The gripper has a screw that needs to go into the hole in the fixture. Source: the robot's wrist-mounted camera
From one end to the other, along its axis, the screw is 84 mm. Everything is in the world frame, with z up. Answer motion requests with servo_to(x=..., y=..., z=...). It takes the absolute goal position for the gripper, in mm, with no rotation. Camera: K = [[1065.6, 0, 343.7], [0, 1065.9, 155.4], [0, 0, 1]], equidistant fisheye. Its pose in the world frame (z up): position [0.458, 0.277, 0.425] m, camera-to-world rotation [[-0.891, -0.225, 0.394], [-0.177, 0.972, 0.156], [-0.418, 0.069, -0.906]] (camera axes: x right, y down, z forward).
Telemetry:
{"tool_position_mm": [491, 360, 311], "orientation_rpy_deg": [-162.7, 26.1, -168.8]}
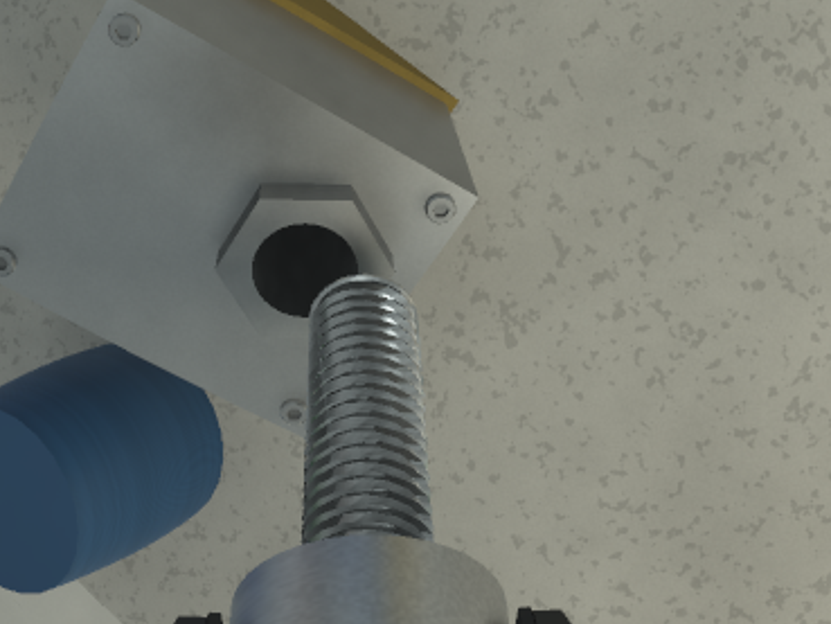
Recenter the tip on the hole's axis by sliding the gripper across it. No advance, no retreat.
servo_to(x=501, y=359, z=317)
